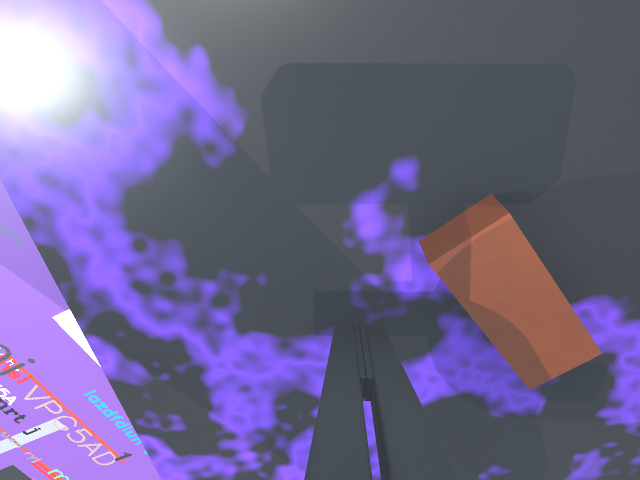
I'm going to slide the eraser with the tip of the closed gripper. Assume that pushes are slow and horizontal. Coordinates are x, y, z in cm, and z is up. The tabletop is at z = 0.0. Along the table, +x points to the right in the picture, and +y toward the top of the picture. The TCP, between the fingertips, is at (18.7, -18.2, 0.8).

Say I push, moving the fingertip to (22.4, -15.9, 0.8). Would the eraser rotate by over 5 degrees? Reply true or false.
true

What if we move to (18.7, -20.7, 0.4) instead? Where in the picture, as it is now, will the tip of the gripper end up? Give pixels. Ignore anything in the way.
(354, 384)

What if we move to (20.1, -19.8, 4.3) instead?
(422, 474)
